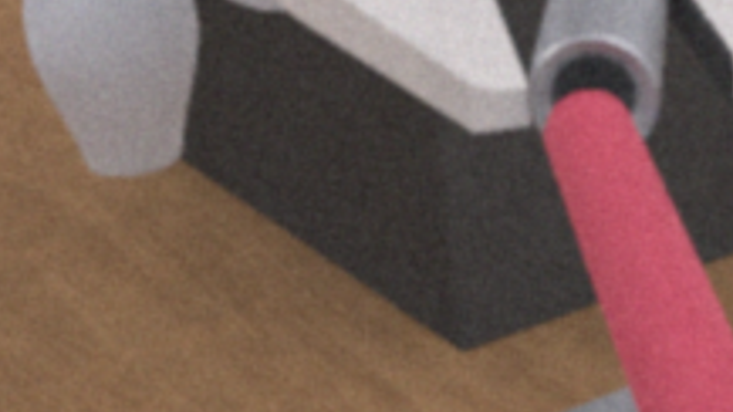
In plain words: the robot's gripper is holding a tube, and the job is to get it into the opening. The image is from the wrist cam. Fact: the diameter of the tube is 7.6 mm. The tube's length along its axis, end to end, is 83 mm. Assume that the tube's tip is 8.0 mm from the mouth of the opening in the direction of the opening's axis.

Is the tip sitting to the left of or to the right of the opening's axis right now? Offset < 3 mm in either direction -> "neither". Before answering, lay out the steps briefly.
Tip at (588, 132), opening at (593, 98)
Gap along the axis ≈ 8.0 mm
Pushed straight in, it lands at (593, 99)
Its miss has a component of 0.8 px to the right
Scale that way ≈ 11.28 px/mm
Offset = 0.8 / 11.28 = 0.1 mm
Answer: neither
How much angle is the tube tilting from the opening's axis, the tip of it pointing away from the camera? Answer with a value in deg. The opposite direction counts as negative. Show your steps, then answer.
Tip at (588, 132)
30 mm back along its center line: (649, 282)
If it were straight, that would be at (563, 289)
The difference has a component of 16.1 px nearer to the camera
At about 12.67 px/mm, that's 16.1 / 12.67 = 1.3 mm
Its back end leans asin(1.3 / 30) = 2° that way, so its tip points further from the camera
Answer: 2
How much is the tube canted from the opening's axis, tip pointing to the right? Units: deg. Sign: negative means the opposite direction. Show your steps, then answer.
Tip at (588, 132)
30 mm back along its center line: (649, 282)
If it were straight, that would be at (563, 289)
The difference has a component of 83.9 px to the right
At about 14.13 px/mm, that's 83.9 / 14.13 = 5.9 mm
Its back end leans asin(5.9 / 30) = 11° that way, so its tip points to the left
Answer: -11
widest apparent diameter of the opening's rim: 88 px
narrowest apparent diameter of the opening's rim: 81 px
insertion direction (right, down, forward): [0.00, -0.39, 0.92]
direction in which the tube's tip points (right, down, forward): [-0.20, -0.37, 0.90]
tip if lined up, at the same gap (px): (587, 132)
